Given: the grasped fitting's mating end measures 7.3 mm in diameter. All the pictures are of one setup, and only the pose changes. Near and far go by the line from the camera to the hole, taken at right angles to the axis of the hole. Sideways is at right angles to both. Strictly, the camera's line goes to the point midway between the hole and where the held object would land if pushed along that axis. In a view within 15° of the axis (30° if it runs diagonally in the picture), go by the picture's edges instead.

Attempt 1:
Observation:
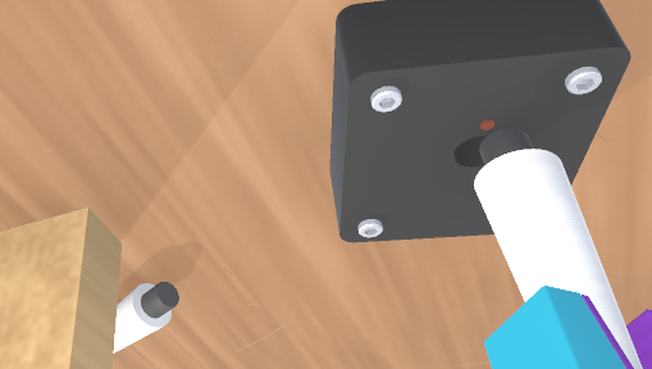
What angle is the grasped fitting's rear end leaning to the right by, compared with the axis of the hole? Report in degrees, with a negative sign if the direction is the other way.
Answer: +2
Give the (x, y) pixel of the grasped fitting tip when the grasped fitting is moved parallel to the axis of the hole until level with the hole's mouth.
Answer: [502, 141]

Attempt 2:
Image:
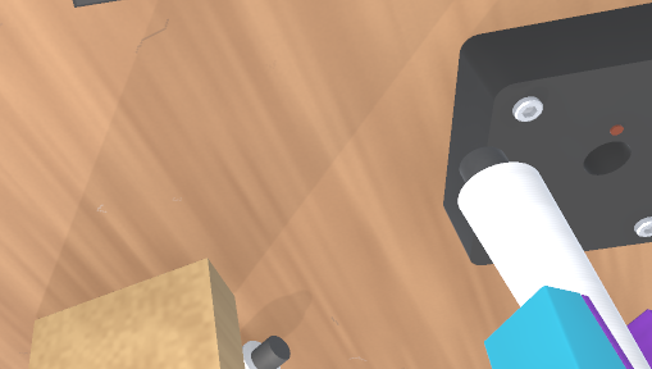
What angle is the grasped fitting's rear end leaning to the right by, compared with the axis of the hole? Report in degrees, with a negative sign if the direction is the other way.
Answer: 0
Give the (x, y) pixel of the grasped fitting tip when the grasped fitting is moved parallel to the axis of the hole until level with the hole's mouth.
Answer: [464, 134]

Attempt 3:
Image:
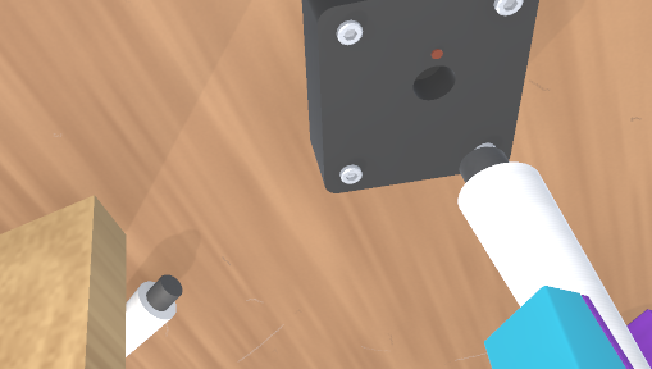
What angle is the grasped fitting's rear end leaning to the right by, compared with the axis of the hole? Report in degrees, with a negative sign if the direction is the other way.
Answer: 0
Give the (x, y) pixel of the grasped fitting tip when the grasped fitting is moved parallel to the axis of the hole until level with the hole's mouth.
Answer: [434, 83]
